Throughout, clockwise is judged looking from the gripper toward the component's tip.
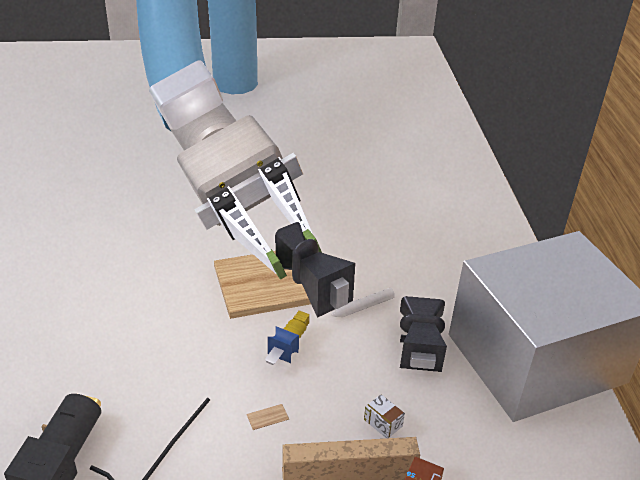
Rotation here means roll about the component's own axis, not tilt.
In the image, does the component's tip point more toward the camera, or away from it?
Toward

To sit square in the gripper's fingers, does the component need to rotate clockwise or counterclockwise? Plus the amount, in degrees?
Clockwise, 20°
